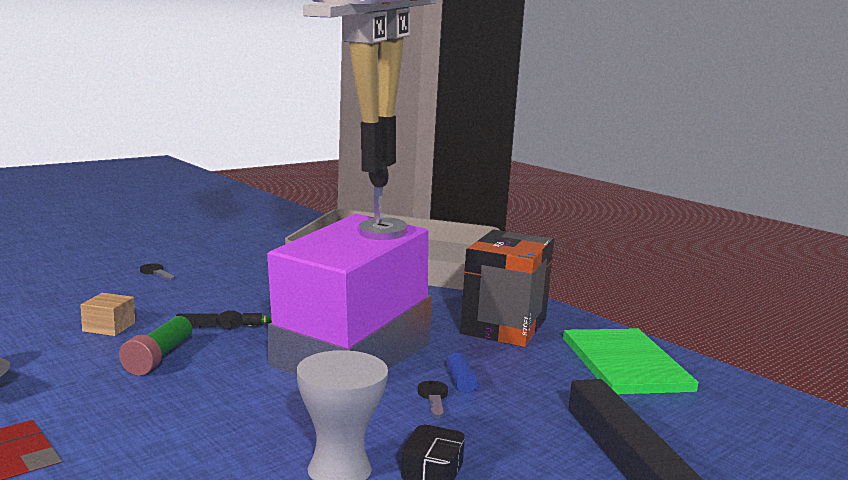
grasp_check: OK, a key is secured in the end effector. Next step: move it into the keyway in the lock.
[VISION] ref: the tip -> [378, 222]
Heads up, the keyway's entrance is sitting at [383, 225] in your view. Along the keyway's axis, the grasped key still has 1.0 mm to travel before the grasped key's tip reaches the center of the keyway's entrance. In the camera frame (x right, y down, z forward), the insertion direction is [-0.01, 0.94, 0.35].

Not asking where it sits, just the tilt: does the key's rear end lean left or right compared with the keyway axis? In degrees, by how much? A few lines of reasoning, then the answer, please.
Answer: Tip at [378, 222]
30 mm back along its center line: [378, 178]
If it were straight, that would be at [378, 178]
The difference has a component of 0.0 px right
At about 1.57 px/mm, that's 0.0 / 1.57 = 0.0 mm
Its rear end leans asin(0.0 / 30) = 0° that way
So: 0°

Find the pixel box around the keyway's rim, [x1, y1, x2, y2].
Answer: [376, 223, 389, 226]

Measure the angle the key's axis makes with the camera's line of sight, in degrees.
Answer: 71

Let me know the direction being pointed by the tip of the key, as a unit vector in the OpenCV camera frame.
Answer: [-0.01, 0.94, 0.35]

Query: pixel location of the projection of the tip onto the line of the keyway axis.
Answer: [383, 223]

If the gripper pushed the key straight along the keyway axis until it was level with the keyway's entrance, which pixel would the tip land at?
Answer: [379, 224]
